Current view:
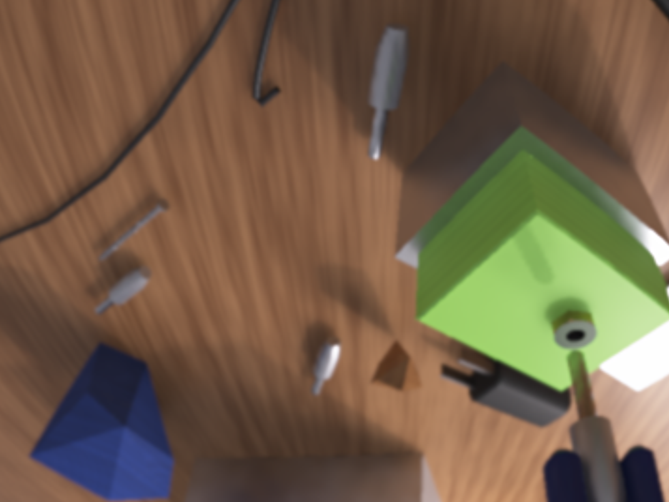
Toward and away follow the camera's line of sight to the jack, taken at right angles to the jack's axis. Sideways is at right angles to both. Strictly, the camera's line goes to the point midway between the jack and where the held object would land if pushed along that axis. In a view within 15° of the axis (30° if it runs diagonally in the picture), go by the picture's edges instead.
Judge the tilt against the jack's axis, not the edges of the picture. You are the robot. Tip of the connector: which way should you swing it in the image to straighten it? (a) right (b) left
a

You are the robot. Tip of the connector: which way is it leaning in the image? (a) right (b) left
b

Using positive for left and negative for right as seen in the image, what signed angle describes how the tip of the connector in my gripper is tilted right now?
2°

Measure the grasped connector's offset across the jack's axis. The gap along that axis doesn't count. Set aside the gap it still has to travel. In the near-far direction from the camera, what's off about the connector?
It's too near the camera.

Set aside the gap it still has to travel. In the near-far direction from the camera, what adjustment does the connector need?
Move it farther from the camera.

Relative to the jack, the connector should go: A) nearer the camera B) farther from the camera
B

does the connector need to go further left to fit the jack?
no

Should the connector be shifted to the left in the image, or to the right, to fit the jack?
It should be shifted to the right.
